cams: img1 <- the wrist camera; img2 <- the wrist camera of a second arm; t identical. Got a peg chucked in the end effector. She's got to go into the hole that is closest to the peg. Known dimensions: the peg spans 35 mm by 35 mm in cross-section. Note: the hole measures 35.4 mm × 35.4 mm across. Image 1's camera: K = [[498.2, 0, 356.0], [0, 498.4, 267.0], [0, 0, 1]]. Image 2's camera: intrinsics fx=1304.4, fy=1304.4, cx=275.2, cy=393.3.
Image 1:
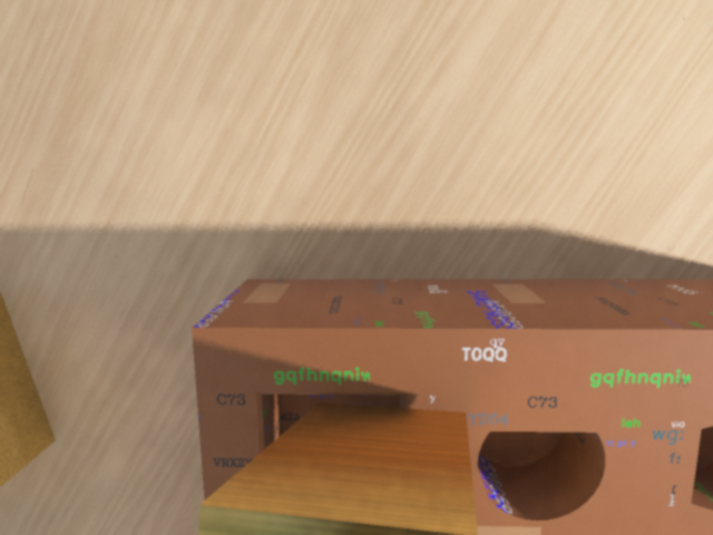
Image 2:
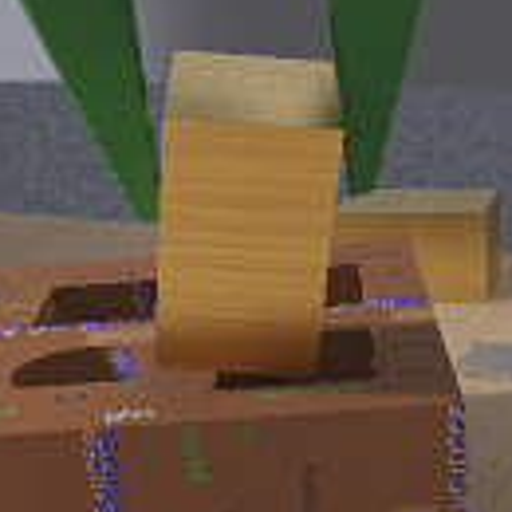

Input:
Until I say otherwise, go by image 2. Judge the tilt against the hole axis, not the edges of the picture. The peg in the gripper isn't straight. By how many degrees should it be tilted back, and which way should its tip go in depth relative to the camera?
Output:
14°, tip toward the camera

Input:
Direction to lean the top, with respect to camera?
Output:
Away from the camera.
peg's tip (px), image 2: (237, 329)
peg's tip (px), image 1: (389, 482)
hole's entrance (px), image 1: (333, 462)
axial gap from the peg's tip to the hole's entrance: 0.69 cm
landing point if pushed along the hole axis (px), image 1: (388, 465)
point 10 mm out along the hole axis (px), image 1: (330, 487)
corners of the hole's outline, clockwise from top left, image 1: (260, 395), (405, 397), (403, 525), (266, 523)
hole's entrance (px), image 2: (298, 354)
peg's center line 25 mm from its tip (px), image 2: (244, 233)
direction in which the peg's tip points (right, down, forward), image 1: [0.19, 0.04, 0.98]
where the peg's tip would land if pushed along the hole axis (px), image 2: (239, 357)

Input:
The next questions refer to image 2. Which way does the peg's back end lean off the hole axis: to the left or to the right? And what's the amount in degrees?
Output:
right, 9 degrees
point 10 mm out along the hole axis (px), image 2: (295, 313)
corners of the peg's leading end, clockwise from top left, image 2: (166, 285), (311, 295), (314, 378), (154, 367)

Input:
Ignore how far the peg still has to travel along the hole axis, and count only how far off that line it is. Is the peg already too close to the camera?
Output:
No

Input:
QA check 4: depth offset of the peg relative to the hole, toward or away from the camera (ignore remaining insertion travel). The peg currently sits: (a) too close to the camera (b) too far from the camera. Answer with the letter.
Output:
b
